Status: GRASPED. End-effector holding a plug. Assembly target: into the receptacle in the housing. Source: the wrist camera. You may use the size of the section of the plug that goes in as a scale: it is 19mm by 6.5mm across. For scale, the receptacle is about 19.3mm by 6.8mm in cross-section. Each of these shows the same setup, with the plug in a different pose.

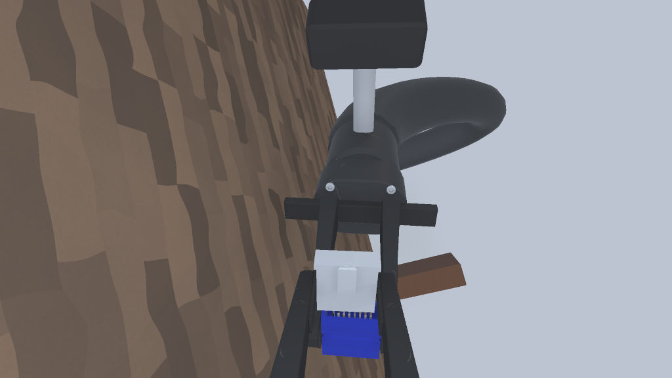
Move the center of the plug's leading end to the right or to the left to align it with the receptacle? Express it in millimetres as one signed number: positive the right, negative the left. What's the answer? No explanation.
2
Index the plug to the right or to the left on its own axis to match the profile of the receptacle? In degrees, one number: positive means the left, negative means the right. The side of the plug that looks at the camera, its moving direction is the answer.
3
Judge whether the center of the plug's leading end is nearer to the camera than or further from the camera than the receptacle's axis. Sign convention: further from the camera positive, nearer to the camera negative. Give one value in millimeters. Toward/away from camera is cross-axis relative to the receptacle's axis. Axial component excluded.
-6
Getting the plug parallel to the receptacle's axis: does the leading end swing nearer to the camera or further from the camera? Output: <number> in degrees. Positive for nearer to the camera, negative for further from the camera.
-3
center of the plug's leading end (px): (345, 304)
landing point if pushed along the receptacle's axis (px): (345, 324)

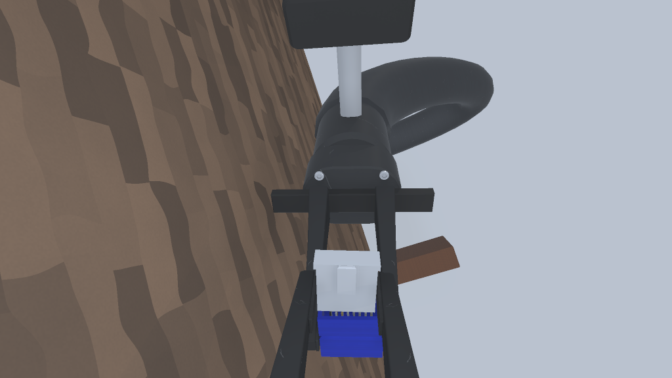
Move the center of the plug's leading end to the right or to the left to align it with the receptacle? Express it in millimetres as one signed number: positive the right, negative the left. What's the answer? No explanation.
2
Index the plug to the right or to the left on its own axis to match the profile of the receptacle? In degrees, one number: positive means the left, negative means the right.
0
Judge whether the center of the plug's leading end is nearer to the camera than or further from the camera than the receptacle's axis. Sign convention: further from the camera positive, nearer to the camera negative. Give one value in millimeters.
1
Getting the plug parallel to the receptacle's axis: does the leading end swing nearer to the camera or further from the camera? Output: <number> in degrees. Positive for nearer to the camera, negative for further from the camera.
-5
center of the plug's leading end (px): (346, 304)
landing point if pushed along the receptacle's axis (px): (346, 306)

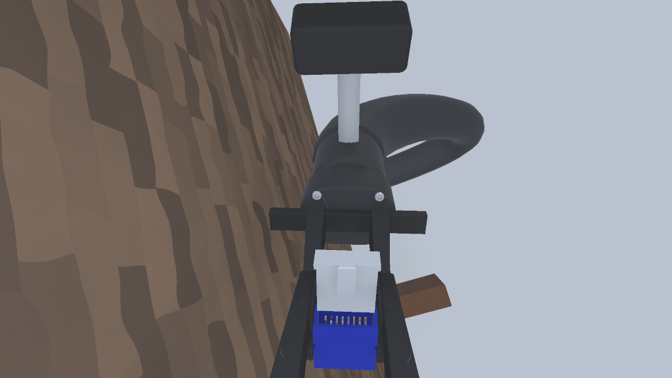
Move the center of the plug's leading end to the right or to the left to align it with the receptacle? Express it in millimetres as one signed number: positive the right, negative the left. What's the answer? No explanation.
0
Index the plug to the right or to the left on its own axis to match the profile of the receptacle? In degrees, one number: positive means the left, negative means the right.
0
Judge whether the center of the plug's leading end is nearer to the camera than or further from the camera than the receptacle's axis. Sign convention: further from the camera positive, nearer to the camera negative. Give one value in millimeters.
0
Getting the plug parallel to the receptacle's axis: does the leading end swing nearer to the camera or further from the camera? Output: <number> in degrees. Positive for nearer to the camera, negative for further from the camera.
0
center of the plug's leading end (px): (345, 304)
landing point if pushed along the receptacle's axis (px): (345, 316)

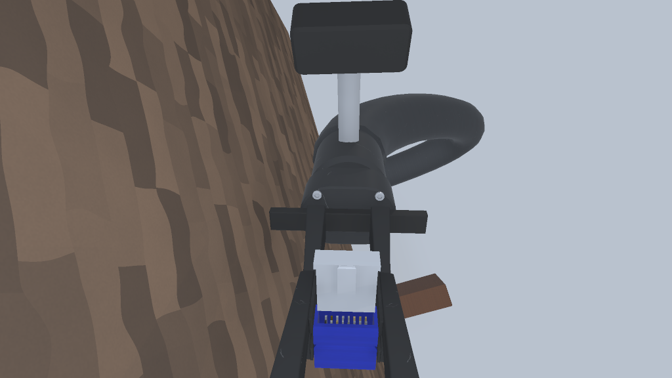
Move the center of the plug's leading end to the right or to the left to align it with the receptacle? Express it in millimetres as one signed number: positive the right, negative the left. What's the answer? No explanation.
0
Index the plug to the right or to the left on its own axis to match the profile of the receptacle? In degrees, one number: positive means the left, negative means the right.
0
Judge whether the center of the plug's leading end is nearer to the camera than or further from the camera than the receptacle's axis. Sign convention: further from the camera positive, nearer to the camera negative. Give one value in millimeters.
0
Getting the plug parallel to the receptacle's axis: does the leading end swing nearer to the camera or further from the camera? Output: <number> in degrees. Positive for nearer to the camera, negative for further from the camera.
0
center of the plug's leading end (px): (346, 304)
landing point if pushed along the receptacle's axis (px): (345, 316)

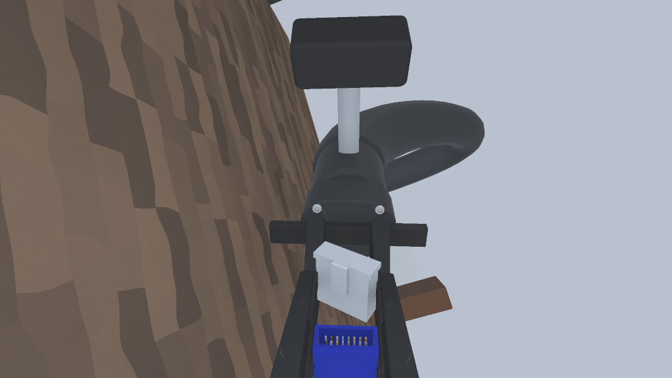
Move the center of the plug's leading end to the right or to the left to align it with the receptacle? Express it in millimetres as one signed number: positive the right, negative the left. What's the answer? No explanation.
0
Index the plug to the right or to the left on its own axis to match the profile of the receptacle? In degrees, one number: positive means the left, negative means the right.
-30
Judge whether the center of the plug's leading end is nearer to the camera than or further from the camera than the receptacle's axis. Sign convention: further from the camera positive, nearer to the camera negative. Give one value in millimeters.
4
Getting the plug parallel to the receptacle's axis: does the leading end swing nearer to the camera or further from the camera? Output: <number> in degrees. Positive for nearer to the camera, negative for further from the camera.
-1
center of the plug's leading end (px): (345, 305)
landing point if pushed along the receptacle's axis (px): (345, 328)

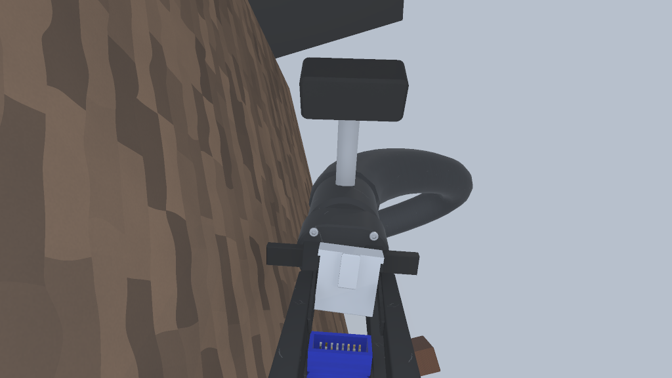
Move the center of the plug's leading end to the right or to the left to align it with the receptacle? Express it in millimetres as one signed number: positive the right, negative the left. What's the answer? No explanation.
0
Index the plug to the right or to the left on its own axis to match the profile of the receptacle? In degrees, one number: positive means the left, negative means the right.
-1
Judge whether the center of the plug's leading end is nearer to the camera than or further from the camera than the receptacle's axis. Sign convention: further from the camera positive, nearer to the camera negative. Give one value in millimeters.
-3
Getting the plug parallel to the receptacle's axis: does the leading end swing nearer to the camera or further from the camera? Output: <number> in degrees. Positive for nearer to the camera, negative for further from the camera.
-11
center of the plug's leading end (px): (343, 308)
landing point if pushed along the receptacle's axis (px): (339, 349)

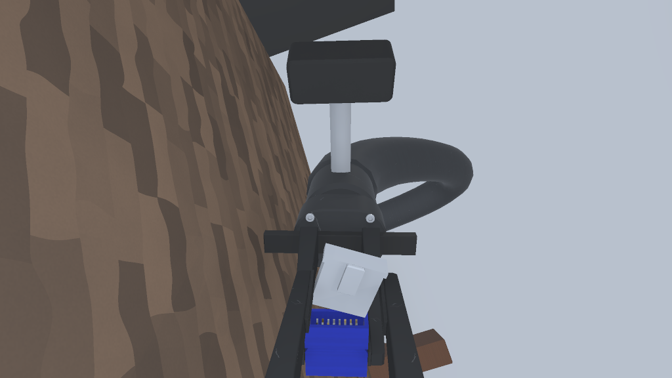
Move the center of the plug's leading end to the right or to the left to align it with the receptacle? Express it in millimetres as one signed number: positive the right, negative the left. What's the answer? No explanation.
0
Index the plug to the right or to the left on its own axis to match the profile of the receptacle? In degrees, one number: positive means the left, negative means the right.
-1
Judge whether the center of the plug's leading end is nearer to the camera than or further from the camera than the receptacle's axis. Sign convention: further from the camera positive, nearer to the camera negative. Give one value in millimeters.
-3
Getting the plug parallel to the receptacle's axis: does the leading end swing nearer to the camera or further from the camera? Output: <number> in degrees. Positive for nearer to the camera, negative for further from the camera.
7
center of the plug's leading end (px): (337, 304)
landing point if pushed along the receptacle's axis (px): (337, 323)

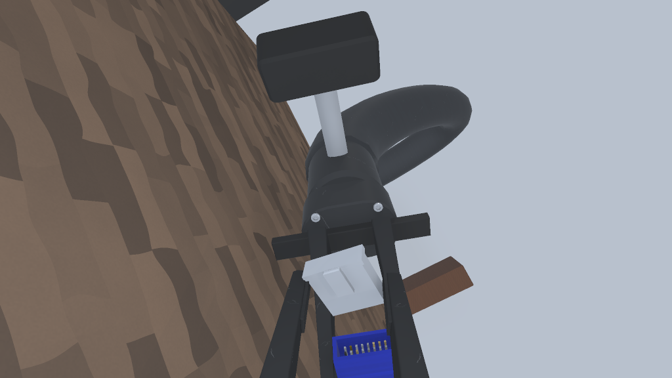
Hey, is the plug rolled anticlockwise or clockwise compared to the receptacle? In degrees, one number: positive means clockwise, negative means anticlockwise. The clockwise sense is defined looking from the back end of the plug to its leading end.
9
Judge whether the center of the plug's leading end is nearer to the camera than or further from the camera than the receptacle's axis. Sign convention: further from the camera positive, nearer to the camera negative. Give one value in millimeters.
6
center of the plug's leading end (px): (359, 302)
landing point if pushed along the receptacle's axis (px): (364, 328)
